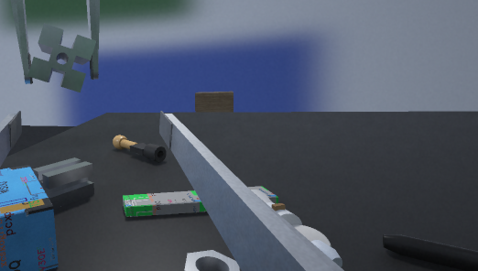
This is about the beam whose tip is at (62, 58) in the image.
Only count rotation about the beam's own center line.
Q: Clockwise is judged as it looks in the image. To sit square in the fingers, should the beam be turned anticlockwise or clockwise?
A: anticlockwise
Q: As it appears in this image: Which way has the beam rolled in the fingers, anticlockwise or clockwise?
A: clockwise
